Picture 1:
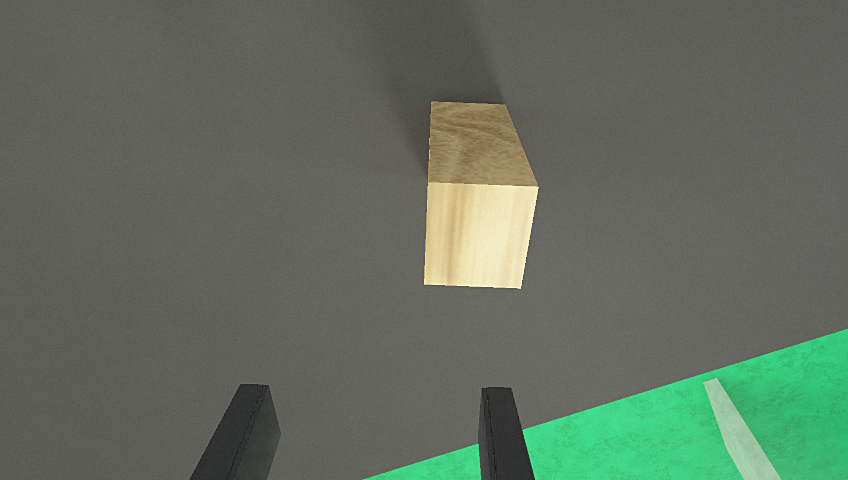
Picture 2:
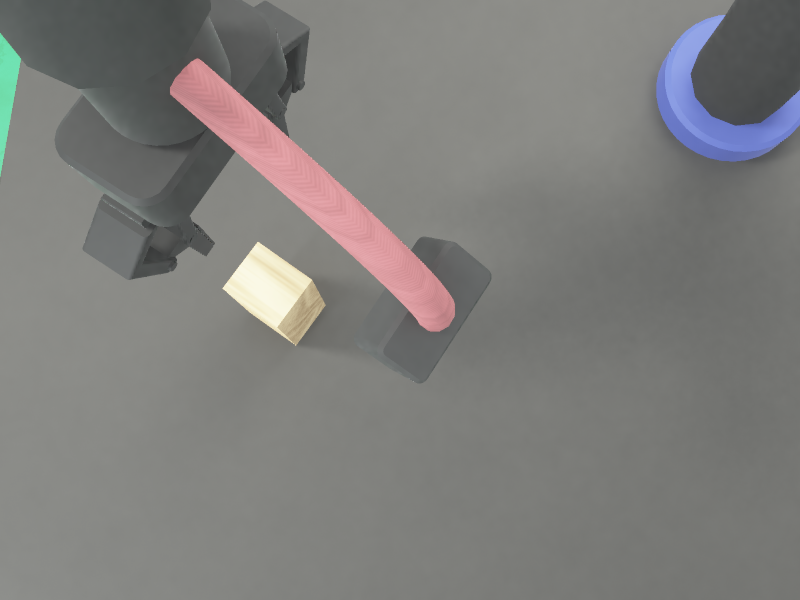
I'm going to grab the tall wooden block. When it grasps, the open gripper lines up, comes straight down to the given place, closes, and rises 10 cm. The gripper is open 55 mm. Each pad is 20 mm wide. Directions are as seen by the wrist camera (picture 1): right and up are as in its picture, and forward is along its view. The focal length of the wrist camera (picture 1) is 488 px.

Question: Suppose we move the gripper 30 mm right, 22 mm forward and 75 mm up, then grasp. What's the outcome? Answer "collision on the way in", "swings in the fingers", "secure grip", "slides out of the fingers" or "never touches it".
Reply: secure grip

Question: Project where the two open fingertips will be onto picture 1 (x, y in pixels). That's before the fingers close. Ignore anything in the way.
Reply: (390, 147) and (565, 147)

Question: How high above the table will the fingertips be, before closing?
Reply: 52 mm

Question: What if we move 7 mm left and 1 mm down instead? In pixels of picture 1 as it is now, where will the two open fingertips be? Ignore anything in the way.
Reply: (248, 413) and (452, 415)

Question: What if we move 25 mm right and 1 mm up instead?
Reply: (367, 405) and (572, 407)

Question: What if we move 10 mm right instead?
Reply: (311, 408) and (515, 411)

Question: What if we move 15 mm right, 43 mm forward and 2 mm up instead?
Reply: (353, 361) and (506, 363)

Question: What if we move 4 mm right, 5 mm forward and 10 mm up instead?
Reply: (296, 368) and (491, 370)

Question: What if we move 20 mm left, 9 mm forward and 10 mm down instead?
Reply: (213, 435) and (404, 437)

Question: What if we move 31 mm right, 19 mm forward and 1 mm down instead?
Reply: (393, 392) and (572, 394)

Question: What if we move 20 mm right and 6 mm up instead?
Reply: (350, 388) and (554, 390)
